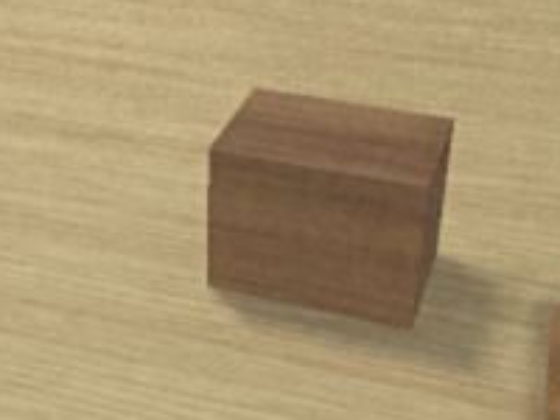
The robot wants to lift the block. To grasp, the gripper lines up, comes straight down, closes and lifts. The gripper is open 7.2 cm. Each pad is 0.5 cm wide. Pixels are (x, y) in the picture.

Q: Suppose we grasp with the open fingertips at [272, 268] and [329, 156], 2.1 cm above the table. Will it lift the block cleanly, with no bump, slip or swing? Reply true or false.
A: true
